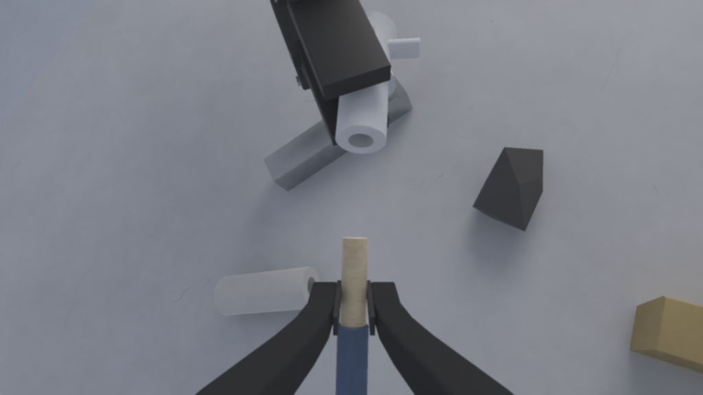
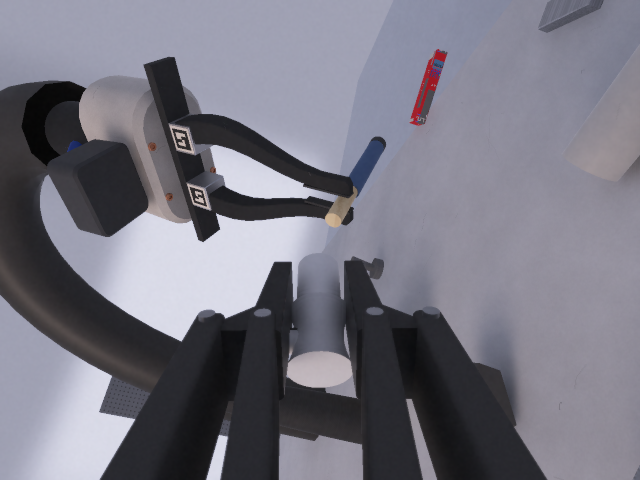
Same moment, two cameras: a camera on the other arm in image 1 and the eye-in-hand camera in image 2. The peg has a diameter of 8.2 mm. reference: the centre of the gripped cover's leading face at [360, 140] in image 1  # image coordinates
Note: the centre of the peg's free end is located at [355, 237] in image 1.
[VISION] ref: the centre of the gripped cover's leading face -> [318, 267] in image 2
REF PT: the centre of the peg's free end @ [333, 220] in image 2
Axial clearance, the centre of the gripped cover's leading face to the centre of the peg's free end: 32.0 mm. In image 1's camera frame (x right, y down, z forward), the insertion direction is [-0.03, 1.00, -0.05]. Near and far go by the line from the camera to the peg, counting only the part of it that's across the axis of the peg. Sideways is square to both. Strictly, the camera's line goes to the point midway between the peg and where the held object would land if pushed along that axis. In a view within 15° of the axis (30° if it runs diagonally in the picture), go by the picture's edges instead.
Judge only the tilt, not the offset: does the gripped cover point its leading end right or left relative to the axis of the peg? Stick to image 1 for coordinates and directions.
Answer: left

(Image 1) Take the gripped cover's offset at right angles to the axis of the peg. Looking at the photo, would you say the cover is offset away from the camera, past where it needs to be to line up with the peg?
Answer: Yes

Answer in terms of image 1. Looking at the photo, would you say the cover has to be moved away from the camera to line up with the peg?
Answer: No

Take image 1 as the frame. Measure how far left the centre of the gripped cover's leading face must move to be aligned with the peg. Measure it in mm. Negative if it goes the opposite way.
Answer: 1.1

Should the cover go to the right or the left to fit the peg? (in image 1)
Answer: It should go to the left.

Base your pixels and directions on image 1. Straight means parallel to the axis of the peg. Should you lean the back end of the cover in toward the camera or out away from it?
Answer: toward

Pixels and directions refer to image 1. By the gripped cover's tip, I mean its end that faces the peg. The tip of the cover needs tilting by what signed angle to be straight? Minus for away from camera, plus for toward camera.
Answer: -22°
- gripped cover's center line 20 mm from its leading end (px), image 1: [364, 93]
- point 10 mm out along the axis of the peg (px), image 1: [355, 206]
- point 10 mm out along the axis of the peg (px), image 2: [325, 232]
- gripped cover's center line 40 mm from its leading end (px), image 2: [319, 349]
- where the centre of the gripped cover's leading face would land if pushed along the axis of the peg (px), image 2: [342, 223]
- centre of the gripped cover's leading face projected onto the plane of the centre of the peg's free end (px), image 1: [358, 237]
